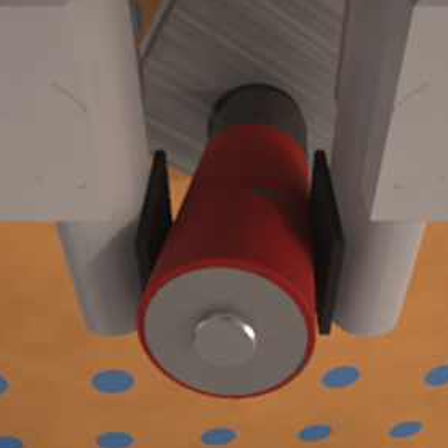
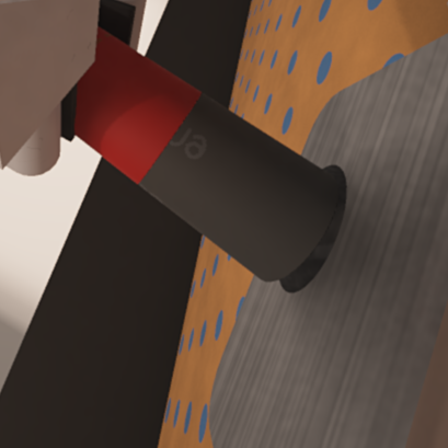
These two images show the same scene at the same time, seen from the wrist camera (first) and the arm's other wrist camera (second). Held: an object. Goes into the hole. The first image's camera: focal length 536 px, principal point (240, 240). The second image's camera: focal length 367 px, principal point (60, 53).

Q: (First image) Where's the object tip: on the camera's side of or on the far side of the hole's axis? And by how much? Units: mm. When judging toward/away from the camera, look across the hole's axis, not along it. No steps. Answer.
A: 0.5 mm to the far side
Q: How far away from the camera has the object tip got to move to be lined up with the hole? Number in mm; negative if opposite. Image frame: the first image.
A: -0.5
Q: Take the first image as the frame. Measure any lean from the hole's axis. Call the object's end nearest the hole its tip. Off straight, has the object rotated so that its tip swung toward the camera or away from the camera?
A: Away from the camera
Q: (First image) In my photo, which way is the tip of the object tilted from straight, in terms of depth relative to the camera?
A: Away from the camera
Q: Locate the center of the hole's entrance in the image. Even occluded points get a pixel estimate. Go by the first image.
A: (255, 129)
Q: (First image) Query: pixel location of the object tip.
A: (260, 134)
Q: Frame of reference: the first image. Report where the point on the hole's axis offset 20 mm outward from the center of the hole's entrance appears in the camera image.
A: (257, 175)
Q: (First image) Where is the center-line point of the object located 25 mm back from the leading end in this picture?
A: (252, 178)
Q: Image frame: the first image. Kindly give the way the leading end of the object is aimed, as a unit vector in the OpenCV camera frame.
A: [0.09, -0.50, 0.86]
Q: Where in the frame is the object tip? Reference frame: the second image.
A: (295, 226)
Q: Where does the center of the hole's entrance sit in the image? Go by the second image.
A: (309, 225)
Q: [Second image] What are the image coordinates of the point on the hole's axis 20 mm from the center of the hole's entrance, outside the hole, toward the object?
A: (192, 165)
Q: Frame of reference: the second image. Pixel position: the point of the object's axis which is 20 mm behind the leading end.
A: (189, 151)
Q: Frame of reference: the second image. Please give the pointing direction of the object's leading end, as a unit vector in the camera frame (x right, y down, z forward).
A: [0.77, 0.54, -0.33]
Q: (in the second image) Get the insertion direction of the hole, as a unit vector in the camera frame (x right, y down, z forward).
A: [0.84, 0.39, -0.37]
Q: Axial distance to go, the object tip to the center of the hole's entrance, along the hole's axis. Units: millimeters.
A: 1.8 mm
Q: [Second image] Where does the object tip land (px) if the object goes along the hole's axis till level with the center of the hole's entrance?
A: (307, 232)
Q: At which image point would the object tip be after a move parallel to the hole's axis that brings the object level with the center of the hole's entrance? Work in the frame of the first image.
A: (260, 131)
